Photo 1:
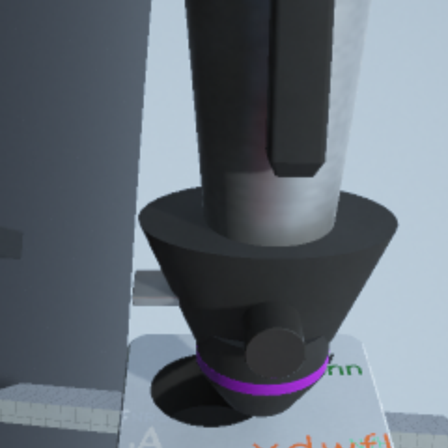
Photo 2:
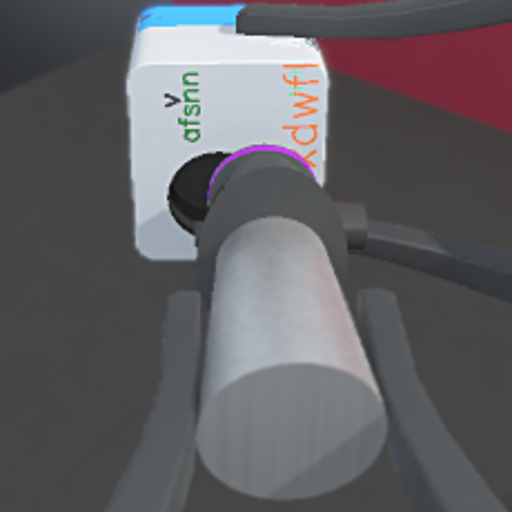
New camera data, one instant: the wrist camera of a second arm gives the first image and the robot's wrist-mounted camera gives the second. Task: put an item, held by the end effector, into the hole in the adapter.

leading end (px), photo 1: (259, 394)
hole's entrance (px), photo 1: (210, 388)
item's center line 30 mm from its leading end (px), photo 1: (270, 191)
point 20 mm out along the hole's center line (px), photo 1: (211, 268)
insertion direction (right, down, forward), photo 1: [0.00, 0.83, 0.56]
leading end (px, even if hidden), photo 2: (260, 174)
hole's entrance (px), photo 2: (218, 197)
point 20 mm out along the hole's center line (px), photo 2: (221, 262)
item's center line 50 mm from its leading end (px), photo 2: (284, 372)
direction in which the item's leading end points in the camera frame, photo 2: [-0.02, -0.43, 0.90]
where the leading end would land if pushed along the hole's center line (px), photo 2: (259, 162)
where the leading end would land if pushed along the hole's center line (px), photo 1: (258, 418)

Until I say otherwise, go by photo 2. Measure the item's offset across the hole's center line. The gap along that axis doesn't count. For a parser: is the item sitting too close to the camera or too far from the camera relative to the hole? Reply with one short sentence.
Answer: It is too close to the camera.

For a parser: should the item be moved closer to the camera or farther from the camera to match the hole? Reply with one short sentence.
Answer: It should be moved farther from the camera.

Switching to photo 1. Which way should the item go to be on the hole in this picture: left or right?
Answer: left

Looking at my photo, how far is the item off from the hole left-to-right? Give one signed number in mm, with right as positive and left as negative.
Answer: +7.0 mm
